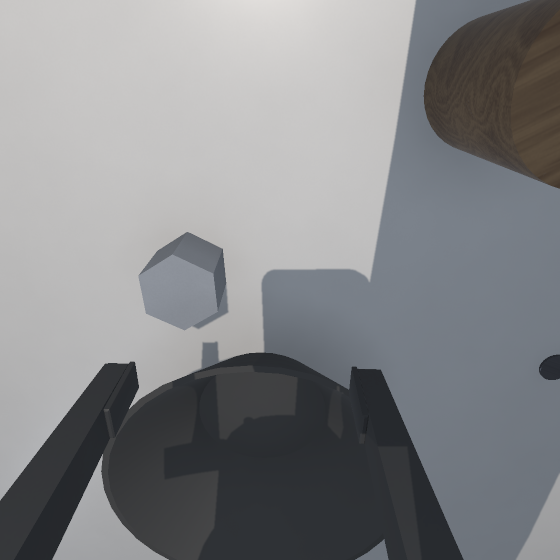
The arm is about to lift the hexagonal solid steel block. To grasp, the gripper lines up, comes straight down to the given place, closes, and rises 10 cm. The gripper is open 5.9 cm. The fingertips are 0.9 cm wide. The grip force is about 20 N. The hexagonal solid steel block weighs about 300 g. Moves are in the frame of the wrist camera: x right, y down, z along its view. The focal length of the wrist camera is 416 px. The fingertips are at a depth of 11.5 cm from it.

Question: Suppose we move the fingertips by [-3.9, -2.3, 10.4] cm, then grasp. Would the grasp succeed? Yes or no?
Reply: Yes

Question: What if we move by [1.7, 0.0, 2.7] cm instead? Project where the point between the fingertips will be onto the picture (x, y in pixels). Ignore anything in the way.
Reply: [300, 358]

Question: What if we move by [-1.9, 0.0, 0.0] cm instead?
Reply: [174, 376]

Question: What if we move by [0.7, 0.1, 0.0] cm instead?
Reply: [268, 378]

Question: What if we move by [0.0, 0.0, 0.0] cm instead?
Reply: [243, 376]

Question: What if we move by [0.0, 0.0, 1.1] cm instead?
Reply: [246, 368]

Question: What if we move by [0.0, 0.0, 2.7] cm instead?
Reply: [250, 358]

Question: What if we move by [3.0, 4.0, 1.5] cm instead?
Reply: [342, 492]
